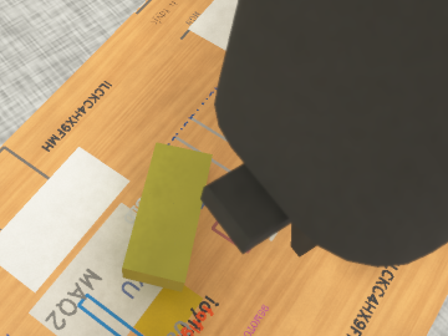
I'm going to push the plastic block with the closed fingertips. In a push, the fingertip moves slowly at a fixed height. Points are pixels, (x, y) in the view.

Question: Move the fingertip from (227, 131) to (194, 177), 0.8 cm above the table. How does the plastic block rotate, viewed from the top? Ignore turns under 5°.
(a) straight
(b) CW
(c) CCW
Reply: a
